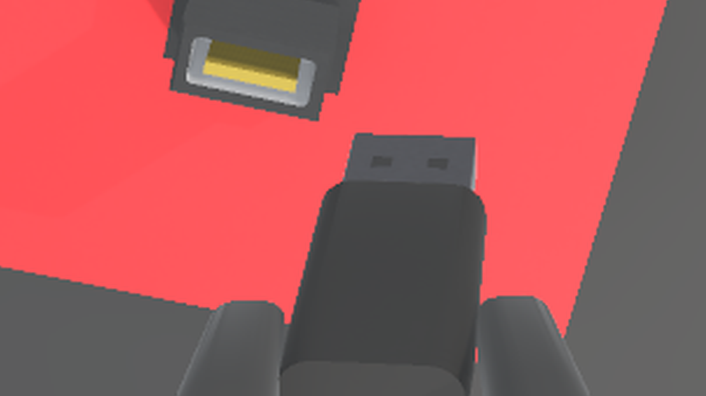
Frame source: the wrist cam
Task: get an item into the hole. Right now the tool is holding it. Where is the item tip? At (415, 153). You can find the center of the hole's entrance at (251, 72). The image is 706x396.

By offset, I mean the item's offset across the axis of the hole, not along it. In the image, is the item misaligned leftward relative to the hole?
No
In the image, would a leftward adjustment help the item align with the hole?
Yes
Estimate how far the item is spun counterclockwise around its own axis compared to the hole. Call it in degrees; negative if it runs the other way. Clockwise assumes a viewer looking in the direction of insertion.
13
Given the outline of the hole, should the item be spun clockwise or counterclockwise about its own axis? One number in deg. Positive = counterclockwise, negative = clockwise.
-13
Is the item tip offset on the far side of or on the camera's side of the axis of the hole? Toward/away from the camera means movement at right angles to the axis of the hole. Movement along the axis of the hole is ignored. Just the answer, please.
Far side
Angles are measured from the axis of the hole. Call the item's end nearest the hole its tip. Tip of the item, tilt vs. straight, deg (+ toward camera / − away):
5°
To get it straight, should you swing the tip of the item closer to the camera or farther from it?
farther
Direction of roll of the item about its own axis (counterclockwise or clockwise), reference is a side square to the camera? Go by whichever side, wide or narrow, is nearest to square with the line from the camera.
Counterclockwise
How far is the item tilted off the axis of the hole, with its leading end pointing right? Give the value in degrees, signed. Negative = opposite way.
4
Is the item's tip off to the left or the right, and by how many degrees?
The right, 4°
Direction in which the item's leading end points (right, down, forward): [0.08, -0.44, 0.89]
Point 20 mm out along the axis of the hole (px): (231, 156)
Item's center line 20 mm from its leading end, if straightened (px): (414, 252)
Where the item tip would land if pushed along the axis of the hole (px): (415, 112)
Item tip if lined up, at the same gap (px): (241, 111)
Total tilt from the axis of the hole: 6°
